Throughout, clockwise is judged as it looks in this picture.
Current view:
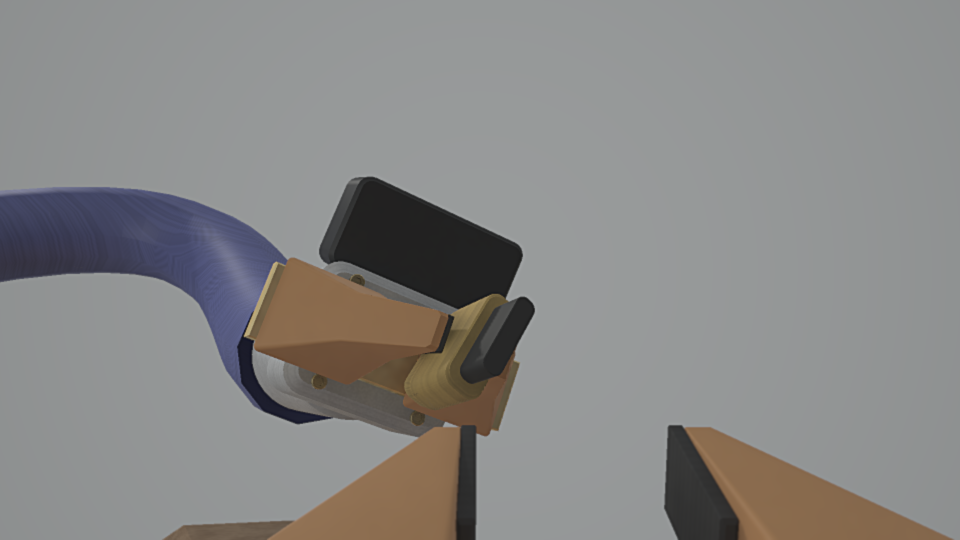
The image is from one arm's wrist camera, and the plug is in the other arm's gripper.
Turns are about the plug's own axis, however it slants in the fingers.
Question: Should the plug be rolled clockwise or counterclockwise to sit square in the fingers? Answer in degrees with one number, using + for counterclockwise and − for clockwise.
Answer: 17
